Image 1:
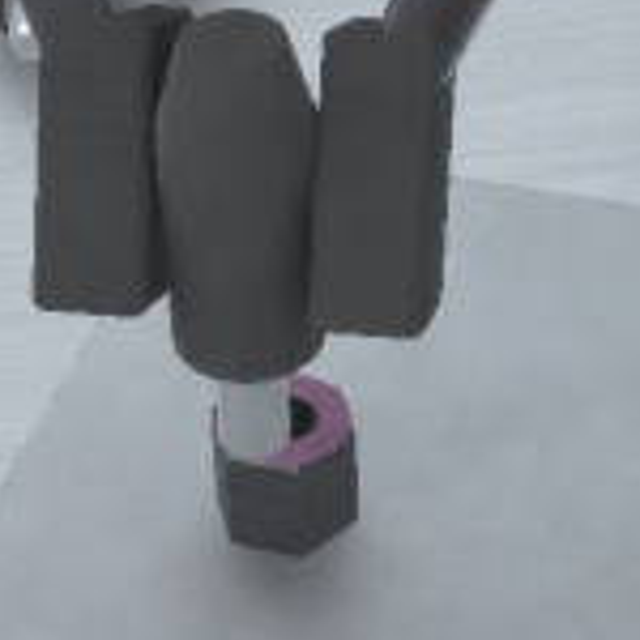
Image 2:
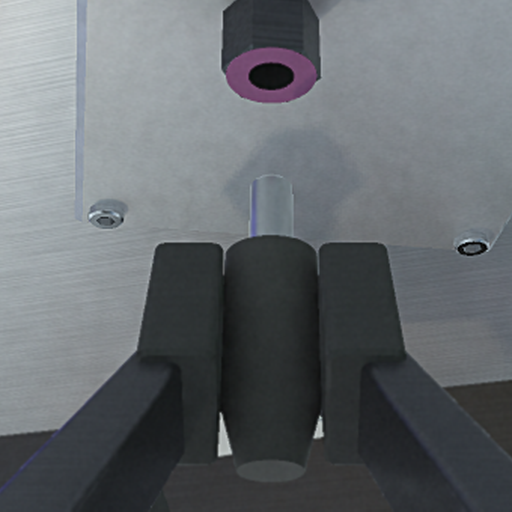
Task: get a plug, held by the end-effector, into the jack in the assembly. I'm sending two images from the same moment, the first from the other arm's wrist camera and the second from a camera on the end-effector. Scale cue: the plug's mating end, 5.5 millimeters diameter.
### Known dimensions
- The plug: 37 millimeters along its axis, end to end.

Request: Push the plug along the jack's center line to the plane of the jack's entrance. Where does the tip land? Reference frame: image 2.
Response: x=271, y=130
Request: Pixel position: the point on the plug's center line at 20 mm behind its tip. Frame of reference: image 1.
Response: x=243, y=236
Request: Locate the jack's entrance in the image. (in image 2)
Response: x=271, y=76
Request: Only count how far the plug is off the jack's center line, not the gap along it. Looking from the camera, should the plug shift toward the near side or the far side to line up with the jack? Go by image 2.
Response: Near side
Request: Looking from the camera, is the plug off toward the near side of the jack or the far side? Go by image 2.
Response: Far side
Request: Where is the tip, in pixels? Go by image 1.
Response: x=254, y=442
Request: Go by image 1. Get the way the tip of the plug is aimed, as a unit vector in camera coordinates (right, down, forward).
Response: [0.03, 0.78, 0.63]
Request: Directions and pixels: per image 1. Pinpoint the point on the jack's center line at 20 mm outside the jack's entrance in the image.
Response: x=274, y=227
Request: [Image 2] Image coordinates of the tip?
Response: x=271, y=182
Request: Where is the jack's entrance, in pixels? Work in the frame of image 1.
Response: x=282, y=418
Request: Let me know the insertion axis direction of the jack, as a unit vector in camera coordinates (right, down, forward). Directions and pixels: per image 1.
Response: [0.03, 0.78, 0.63]
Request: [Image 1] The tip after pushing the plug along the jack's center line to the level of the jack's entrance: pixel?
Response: x=258, y=518
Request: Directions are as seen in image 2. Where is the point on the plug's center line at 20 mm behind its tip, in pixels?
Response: x=271, y=325
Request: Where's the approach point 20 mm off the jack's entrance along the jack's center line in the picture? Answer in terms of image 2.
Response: x=271, y=214
